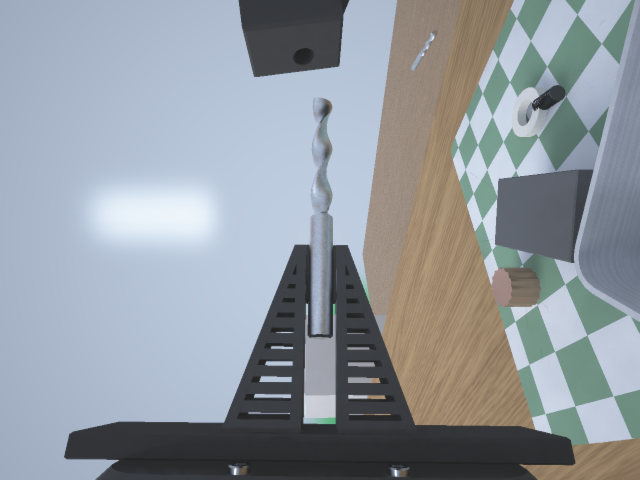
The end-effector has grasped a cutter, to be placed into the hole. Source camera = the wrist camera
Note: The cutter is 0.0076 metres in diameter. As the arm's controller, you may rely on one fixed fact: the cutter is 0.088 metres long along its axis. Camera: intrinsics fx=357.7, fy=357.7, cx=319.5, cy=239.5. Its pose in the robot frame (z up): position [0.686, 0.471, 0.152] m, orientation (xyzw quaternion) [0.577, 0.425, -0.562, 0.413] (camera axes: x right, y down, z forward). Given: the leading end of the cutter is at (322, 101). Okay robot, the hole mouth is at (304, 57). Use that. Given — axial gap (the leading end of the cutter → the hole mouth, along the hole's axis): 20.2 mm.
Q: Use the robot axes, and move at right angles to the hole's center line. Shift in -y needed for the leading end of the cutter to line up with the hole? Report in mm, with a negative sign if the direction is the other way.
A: -1.3
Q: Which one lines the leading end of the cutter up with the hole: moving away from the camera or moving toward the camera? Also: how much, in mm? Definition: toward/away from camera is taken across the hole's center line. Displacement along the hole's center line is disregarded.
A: toward, 1.8 mm
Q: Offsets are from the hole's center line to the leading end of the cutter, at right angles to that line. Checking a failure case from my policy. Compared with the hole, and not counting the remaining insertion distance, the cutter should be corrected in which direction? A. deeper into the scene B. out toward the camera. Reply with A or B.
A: B
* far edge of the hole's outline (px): (305, 64)
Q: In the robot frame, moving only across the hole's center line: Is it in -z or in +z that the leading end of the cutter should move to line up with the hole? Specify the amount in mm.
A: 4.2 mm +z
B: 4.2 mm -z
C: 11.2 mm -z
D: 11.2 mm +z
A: A
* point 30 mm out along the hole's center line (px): (315, 122)
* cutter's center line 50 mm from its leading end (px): (321, 220)
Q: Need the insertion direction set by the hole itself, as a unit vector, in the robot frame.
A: [-0.99, 0.03, 0.15]
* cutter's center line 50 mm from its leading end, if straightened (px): (345, 223)
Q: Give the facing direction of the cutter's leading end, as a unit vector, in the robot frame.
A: [-1.00, -0.07, -0.02]
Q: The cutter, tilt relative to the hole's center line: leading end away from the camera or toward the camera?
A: away
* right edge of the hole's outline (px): (314, 54)
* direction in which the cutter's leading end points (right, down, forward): [0.01, -0.93, 0.36]
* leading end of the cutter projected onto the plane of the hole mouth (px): (314, 58)
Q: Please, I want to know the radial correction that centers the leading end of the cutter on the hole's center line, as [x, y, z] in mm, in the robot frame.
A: [0.7, 1.3, 4.2]
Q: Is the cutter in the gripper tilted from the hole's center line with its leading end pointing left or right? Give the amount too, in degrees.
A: right, 9°
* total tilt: 11°
